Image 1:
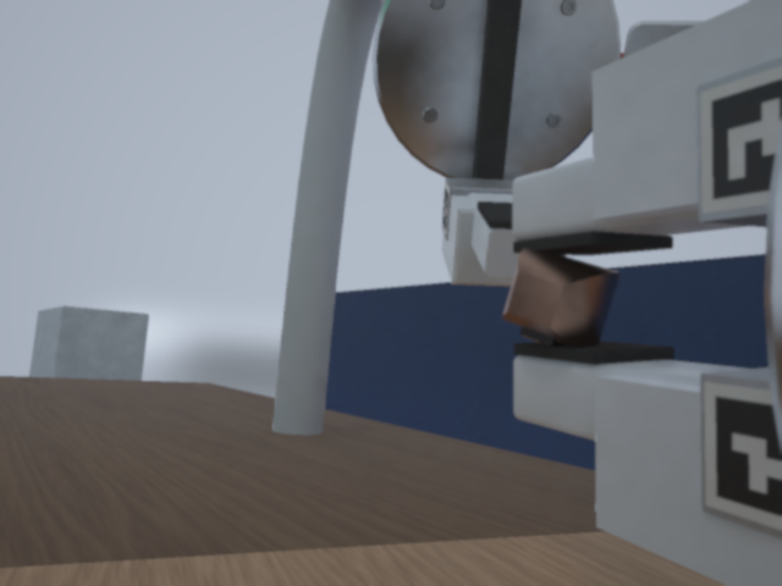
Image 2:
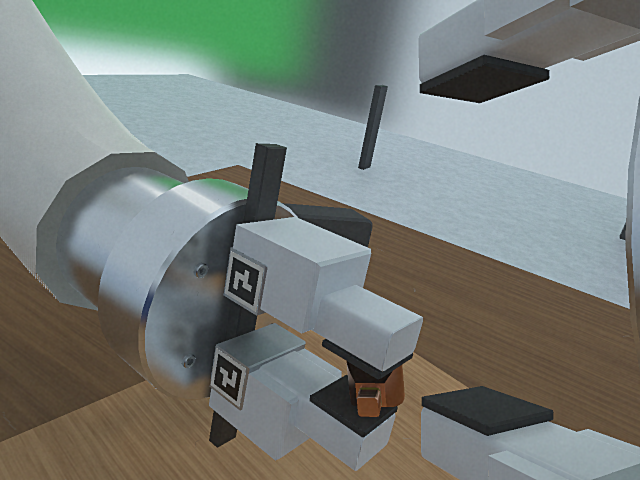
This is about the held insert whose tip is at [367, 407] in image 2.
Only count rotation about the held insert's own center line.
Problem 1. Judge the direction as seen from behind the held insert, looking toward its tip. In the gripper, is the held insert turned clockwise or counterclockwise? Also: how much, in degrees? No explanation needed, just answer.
clockwise, 18°
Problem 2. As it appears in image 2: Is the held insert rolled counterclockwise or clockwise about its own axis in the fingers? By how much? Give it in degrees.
counterclockwise, 18°
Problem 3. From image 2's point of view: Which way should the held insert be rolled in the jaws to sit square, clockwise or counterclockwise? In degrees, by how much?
clockwise, 18°
